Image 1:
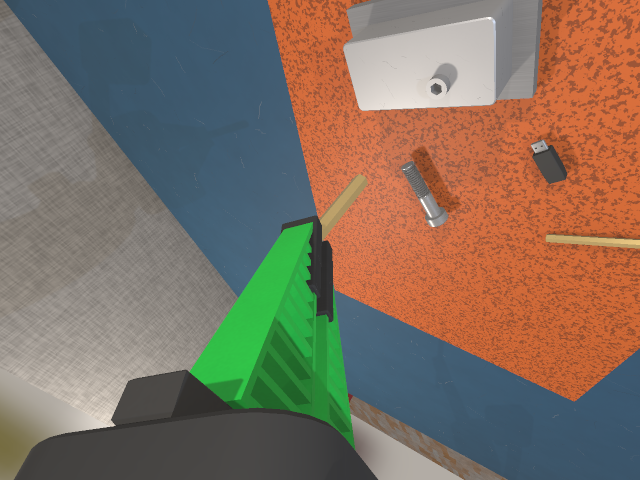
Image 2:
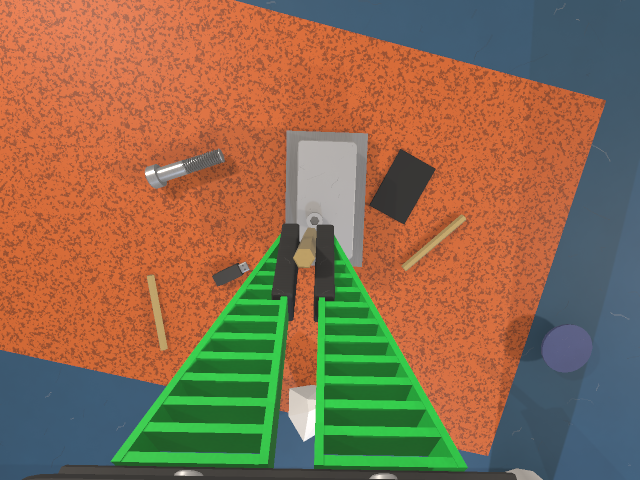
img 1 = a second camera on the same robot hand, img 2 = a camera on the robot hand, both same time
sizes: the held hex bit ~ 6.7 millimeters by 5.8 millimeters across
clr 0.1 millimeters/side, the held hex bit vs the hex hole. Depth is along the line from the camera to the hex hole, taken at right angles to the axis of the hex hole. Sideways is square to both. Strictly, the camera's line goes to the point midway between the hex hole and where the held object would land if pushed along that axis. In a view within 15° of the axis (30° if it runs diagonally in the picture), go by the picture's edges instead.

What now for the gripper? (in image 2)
It's lined up and straight, so guide it straight in.

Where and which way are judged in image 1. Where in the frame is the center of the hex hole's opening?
x=436, y=89

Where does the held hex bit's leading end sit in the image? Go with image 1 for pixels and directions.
x=361, y=179

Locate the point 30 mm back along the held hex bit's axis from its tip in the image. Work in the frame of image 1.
x=324, y=225

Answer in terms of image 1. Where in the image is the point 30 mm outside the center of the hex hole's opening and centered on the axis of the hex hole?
x=413, y=116

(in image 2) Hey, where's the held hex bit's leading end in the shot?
x=311, y=233

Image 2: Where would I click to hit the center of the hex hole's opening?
x=314, y=220

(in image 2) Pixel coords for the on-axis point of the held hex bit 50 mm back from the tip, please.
x=306, y=249

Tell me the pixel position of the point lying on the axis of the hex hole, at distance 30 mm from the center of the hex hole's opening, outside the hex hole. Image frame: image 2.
x=313, y=224

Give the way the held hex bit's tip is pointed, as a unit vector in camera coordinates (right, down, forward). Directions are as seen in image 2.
[-0.01, -0.13, 0.99]

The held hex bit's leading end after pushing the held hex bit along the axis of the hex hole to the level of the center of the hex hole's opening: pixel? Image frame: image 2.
x=314, y=220

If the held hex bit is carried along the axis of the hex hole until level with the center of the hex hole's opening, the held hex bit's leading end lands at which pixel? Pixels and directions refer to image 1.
x=436, y=89
